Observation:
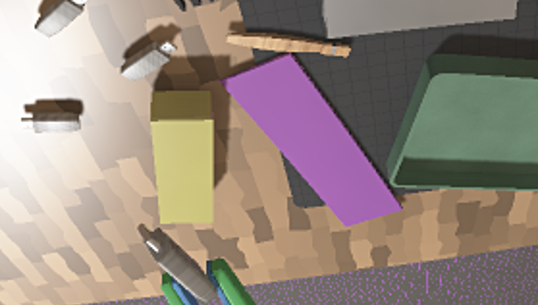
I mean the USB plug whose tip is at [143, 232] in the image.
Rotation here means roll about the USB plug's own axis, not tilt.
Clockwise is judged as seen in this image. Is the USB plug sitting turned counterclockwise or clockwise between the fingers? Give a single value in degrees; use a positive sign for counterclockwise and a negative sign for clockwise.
+25.9

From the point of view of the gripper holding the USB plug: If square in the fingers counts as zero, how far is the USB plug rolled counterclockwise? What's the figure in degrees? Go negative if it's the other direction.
-25.9

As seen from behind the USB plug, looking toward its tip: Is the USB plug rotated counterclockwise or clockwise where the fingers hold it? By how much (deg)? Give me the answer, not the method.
25.9 deg clockwise
